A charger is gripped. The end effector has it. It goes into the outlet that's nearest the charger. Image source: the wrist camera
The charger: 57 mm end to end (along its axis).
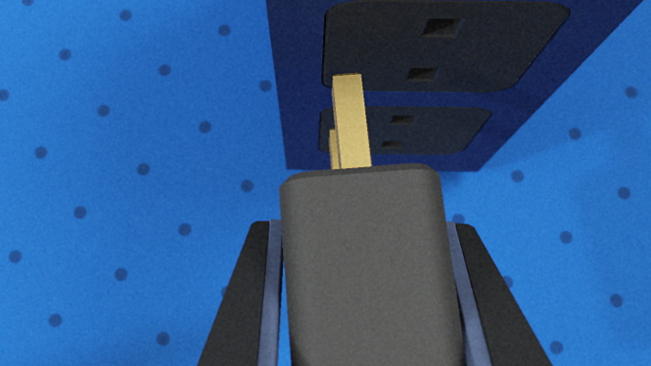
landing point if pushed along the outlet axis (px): (343, 56)
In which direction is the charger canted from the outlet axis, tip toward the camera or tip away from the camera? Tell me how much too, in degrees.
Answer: away, 6°
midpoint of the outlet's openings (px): (431, 53)
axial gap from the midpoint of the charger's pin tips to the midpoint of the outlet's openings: 0.0087 m
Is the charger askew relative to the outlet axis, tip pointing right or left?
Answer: left
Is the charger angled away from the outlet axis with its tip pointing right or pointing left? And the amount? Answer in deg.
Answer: left, 6°
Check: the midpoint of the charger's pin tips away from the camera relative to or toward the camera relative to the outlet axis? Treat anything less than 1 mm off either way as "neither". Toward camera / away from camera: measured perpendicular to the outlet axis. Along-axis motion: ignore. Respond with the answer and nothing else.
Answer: neither
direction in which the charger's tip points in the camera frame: [-0.08, -0.93, 0.35]
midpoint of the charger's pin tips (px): (343, 108)
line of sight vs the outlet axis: 71°
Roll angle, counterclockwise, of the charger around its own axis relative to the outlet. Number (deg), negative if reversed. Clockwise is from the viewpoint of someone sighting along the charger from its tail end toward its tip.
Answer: 0
